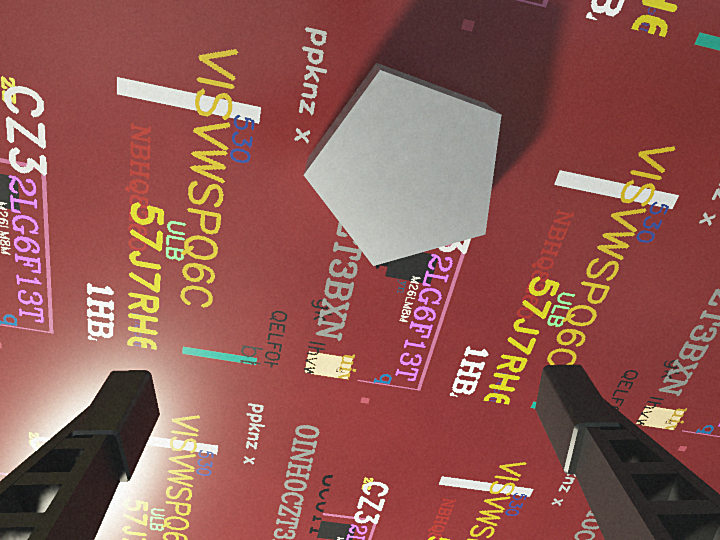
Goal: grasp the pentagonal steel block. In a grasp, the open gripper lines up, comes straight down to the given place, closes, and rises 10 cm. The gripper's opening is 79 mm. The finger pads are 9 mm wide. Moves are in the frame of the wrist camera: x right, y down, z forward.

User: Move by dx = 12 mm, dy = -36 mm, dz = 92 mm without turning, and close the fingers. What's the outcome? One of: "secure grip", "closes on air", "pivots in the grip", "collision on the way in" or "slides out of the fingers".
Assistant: slides out of the fingers

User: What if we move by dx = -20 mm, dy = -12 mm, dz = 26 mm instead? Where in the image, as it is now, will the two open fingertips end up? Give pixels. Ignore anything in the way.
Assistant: (117, 322) and (427, 318)

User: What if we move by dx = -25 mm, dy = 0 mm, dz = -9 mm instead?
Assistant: (6, 404) and (424, 398)

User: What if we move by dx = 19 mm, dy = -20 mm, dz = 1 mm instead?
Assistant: (252, 293) and (628, 289)

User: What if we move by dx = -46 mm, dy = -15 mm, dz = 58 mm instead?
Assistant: (79, 301) and (331, 299)

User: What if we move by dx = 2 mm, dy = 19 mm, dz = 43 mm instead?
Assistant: (219, 425) and (494, 421)

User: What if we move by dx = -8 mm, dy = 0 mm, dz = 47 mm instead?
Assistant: (189, 356) and (457, 353)

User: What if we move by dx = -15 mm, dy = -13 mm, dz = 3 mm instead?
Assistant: (89, 327) and (460, 323)
